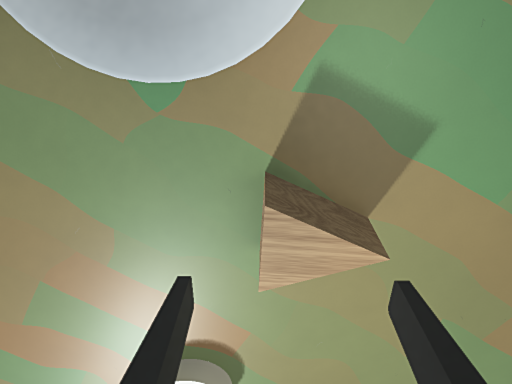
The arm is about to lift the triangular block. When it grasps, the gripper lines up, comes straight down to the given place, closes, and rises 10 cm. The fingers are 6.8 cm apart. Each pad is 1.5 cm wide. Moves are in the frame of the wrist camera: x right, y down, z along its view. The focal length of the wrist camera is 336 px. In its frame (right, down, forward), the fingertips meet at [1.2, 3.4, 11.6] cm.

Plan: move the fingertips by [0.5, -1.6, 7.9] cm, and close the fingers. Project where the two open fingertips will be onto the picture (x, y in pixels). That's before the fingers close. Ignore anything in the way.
[227, 223] and [345, 225]

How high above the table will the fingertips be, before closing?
1.8 cm

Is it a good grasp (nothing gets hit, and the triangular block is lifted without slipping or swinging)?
No.
